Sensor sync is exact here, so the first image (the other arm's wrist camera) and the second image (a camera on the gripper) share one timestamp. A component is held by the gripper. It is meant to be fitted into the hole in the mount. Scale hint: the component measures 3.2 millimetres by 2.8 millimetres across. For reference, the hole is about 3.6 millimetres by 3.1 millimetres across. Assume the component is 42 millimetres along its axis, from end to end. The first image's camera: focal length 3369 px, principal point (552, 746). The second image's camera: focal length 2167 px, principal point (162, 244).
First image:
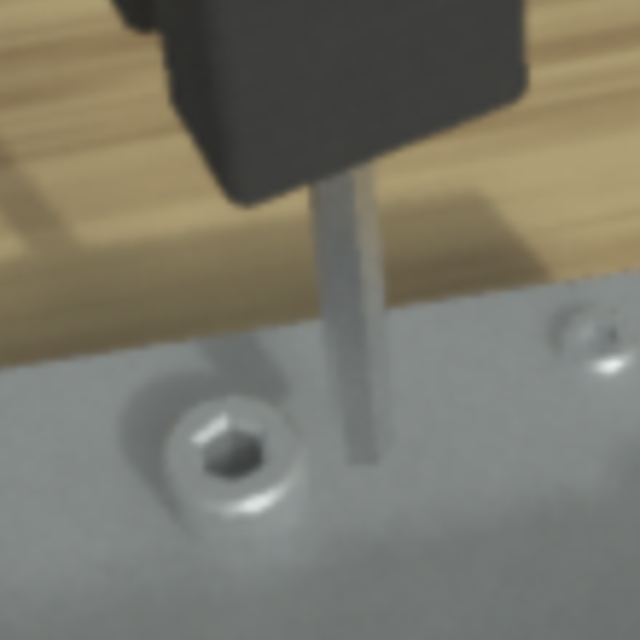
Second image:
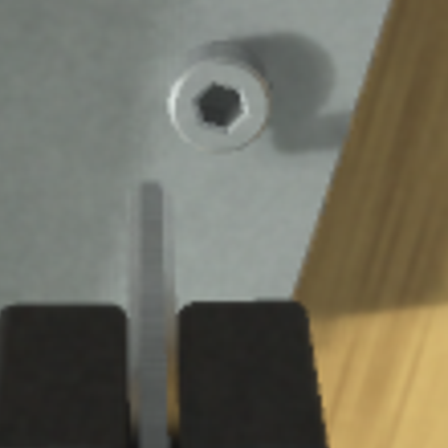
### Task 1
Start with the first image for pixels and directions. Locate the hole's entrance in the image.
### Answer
(231, 449)
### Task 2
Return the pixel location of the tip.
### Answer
(364, 445)
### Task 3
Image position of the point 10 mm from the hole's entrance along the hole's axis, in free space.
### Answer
(214, 336)
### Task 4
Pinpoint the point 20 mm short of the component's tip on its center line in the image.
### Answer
(342, 199)
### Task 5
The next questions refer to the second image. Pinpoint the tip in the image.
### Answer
(151, 196)
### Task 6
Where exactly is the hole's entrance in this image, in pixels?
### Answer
(220, 107)
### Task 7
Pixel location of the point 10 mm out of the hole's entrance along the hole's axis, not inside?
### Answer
(225, 160)
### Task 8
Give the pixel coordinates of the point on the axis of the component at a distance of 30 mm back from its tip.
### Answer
(153, 395)
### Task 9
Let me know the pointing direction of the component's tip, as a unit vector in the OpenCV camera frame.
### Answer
[-0.01, -0.43, 0.90]
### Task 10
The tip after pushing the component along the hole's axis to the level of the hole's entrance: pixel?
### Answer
(150, 177)
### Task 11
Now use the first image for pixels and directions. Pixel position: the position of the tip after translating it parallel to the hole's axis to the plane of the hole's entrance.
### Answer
(368, 483)
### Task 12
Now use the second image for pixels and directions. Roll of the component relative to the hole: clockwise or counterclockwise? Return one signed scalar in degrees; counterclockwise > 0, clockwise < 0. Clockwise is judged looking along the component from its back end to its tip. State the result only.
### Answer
16
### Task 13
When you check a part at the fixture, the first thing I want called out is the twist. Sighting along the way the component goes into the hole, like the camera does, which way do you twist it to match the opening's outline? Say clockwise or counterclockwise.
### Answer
clockwise
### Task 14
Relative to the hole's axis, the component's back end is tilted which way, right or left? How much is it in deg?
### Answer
0 degrees
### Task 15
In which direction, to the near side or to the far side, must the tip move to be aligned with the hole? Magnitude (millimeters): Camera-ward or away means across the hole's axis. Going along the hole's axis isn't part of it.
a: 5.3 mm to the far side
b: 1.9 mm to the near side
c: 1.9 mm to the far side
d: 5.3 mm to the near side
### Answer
d
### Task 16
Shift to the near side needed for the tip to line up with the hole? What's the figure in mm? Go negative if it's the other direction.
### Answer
5.3
